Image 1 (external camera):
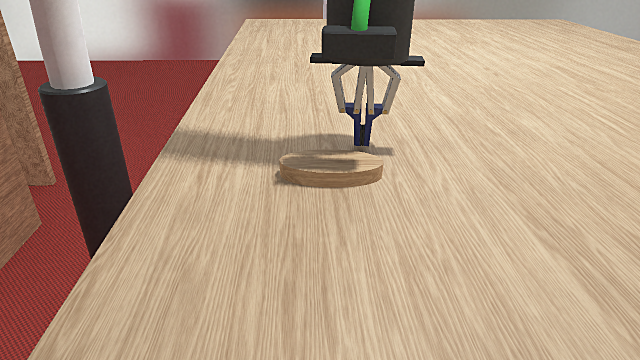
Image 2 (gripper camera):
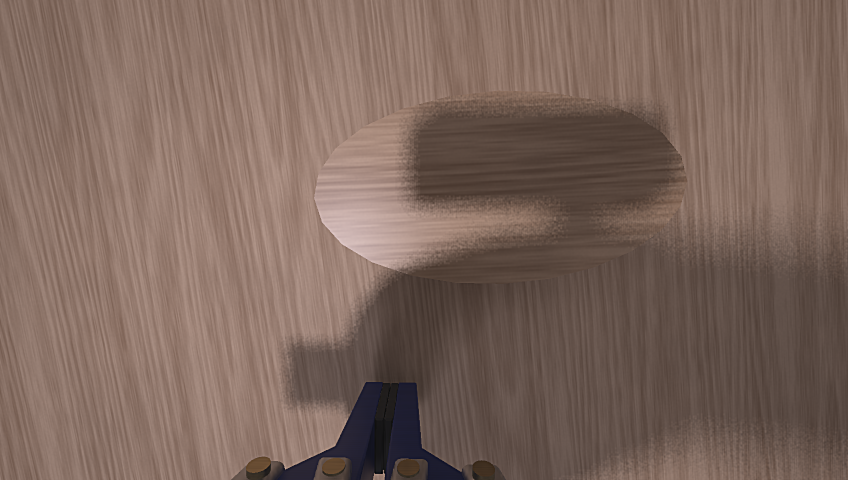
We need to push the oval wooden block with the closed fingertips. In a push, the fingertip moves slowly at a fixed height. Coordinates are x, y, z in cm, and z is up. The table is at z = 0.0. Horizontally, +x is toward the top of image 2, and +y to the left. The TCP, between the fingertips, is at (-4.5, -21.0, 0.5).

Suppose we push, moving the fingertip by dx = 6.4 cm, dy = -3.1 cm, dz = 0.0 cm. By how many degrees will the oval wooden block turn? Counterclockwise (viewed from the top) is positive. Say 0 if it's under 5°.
0

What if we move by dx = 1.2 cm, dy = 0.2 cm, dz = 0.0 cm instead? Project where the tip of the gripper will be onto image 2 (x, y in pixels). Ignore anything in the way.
(383, 370)

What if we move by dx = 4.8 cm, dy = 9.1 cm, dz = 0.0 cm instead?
(95, 256)

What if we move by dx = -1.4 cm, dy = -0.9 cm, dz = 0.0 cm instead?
(418, 446)

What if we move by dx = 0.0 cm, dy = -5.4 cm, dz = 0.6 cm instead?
(566, 416)
